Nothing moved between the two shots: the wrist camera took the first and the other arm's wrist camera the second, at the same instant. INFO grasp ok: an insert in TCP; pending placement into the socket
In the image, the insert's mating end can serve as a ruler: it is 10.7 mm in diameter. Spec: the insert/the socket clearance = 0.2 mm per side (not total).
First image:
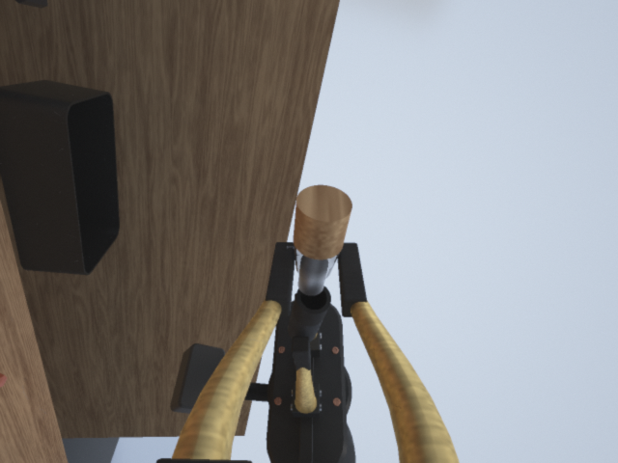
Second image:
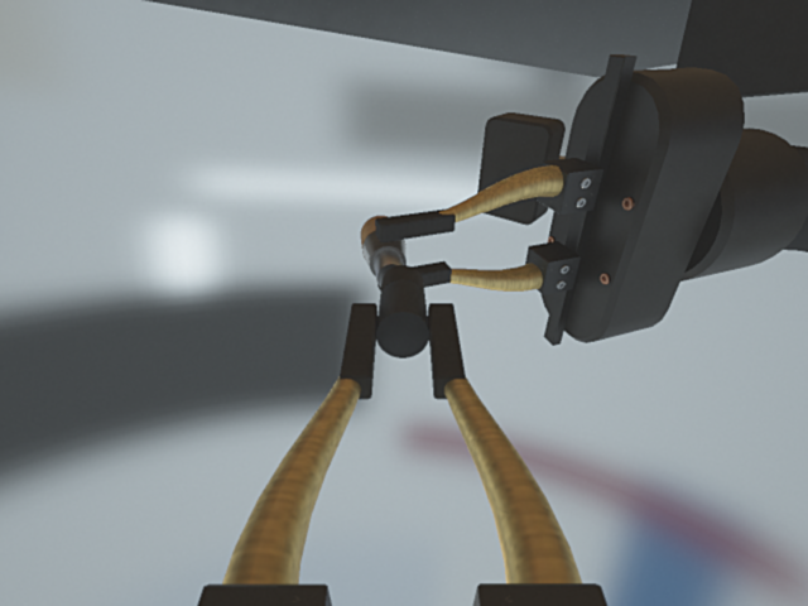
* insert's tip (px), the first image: (310, 285)
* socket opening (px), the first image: (313, 297)
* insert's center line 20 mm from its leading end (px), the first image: (316, 253)
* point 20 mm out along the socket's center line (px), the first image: (322, 272)
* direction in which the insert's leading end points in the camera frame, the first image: [-0.09, 0.70, 0.71]
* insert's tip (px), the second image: (391, 277)
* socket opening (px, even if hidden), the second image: (402, 284)
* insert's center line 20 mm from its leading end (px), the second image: (386, 255)
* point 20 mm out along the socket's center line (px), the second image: (402, 265)
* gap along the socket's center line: 0.003 m
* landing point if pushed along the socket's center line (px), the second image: (391, 280)
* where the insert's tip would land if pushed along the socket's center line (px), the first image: (309, 288)
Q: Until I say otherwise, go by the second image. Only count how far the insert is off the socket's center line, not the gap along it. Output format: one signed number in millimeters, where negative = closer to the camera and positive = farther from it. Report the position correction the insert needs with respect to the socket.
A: 2
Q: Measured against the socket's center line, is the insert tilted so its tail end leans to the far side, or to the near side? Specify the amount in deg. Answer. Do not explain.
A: near side, 3°
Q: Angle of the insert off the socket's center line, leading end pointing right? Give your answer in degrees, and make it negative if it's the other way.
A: 8
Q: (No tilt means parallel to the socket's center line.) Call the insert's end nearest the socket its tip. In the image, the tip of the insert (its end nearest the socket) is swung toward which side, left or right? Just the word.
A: right
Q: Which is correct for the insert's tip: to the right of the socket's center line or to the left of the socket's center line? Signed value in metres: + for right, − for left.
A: -0.004
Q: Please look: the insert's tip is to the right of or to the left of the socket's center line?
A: left
